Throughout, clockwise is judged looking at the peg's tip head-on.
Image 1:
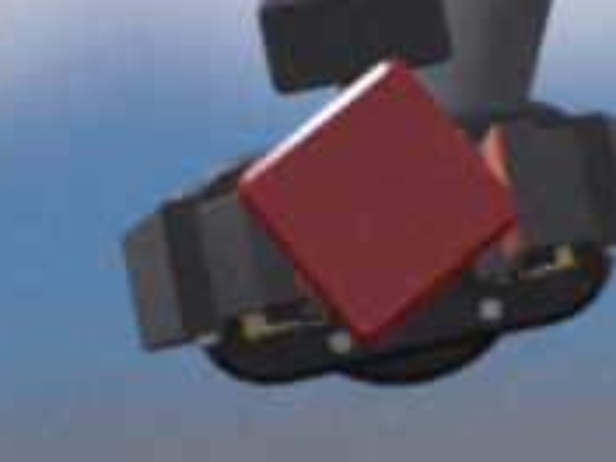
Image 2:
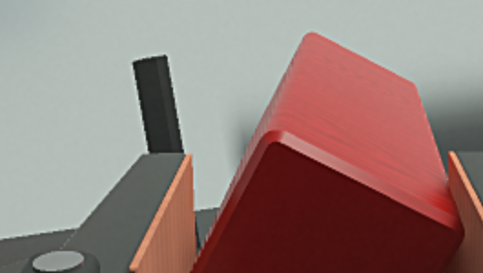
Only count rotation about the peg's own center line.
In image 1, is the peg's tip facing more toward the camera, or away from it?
Toward
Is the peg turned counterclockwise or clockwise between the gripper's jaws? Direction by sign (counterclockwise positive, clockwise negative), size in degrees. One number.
+27
